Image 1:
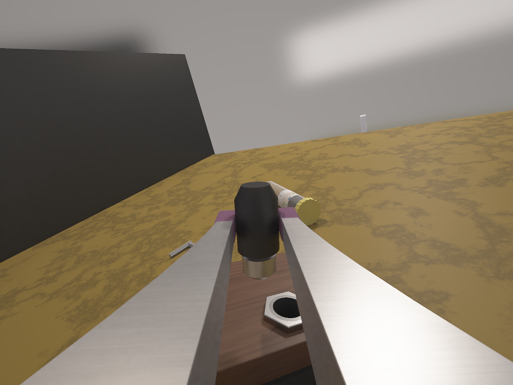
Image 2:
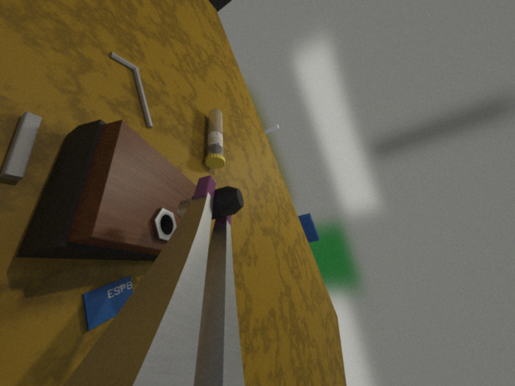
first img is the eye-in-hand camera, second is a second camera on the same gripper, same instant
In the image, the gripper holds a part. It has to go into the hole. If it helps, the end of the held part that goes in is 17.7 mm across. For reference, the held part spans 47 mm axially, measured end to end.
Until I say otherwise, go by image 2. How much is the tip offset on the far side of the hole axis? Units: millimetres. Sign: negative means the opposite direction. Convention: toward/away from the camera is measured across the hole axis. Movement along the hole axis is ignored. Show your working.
Image 2: tip at [182, 212], hole at [167, 224]
Image 1: tip at [259, 273], hole at [288, 307]
Let g be the gap along the axis, d the offset away from image 2's camera, and s the offset downward in image 2
s ≈ -7.3 mm
In image 2 it looks 11.7 mm out along the axis: 0.83 g + 0.56 d + 0.01 s = 11.7
In image 1 it looks -15.7 mm across the axis (right is positive): 0.58 d + 0.81 s = -15.7
Solving: g = 25.6 mm, d = -16.9 mm
Answer: -16.9

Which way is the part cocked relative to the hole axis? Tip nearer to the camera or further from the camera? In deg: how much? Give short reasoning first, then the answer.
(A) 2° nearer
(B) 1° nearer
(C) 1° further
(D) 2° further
If it were straight, the part would be seen about 60° from end-on
It's seen about 58° from end-on
Its back end leans 60 - 58 = 2° nearer to the camera, so its tip points further from the camera
Answer: D

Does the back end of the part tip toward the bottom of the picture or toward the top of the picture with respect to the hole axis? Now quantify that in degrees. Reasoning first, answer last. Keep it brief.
Tip at [182, 212]
30 mm back along its center line: [218, 203]
If it were straight, that would be at [219, 205]
The difference has a component of 1.9 px toward the top of the picture
At about 1.35 px/mm, that's 1.9 / 1.35 = 1.4 mm
Its back end leans asin(1.4 / 30) = 3° that way, so its tip points toward the bottom of the picture
Answer: 3° up

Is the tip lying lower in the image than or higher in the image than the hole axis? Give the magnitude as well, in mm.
7.3 mm higher
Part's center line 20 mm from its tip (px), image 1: [258, 237]
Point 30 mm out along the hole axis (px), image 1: [291, 259]
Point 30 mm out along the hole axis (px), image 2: [199, 218]
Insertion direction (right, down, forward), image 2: [-0.97, 0.20, 0.12]
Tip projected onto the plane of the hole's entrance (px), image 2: [152, 218]
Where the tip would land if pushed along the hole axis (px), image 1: [258, 315]
